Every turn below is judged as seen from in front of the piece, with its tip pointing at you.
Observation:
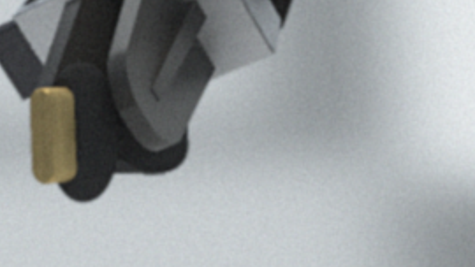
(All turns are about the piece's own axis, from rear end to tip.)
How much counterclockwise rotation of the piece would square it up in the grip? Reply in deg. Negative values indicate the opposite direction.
+19
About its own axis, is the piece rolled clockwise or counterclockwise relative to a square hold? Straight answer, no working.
clockwise
